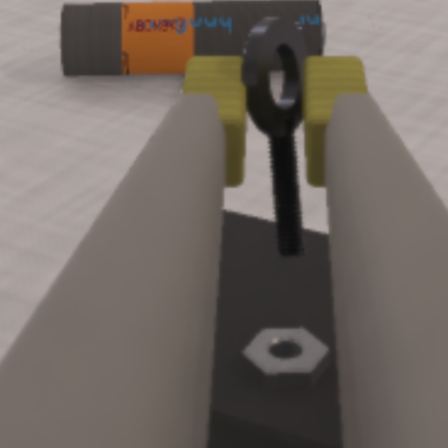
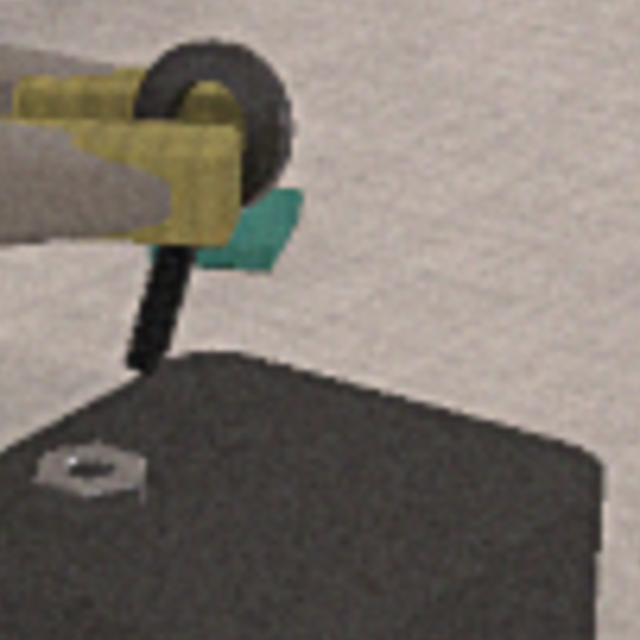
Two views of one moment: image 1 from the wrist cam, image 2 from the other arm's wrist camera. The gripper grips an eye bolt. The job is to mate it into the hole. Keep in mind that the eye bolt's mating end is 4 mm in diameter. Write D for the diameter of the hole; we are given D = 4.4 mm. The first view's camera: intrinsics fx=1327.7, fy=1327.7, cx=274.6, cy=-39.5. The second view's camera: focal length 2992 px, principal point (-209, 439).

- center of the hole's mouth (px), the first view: (285, 347)
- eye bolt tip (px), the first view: (291, 254)
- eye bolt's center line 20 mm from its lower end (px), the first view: (279, 106)
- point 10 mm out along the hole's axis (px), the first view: (285, 280)
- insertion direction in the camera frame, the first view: [0.00, 0.96, 0.28]
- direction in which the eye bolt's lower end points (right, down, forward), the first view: [0.08, 1.00, 0.03]
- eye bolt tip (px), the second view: (142, 368)
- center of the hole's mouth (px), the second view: (89, 466)
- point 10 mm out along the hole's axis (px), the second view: (87, 371)
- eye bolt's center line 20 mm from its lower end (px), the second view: (200, 169)
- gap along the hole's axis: 11.0 mm
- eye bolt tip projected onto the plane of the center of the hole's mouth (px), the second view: (143, 474)
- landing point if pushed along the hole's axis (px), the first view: (291, 326)

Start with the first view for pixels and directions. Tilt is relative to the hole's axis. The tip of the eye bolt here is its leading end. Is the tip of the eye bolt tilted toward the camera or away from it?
toward

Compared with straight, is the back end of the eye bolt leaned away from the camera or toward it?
Away from the camera

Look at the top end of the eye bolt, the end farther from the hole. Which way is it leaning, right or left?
Left

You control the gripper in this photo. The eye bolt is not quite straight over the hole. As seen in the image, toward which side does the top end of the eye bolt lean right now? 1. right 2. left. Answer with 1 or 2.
2

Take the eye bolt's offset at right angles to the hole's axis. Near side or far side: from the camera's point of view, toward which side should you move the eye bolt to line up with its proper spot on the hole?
Near side

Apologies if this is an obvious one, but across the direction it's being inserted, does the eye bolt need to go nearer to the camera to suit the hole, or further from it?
nearer
